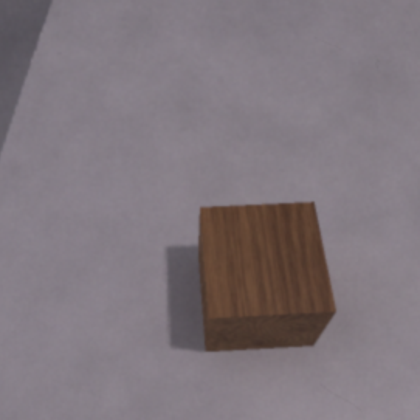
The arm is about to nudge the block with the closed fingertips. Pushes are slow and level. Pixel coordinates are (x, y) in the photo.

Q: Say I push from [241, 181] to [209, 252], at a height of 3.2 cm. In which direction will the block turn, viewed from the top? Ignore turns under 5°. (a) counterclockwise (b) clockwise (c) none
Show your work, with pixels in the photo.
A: In the photo, it goes mostly down.
The center of mass is at [258, 278]. Projected to the push's height, it's at [261, 269].
The push's line passes left of the center of mass.
Pushing down, left of the center of mass, turns it counterclockwise.
Answer: a
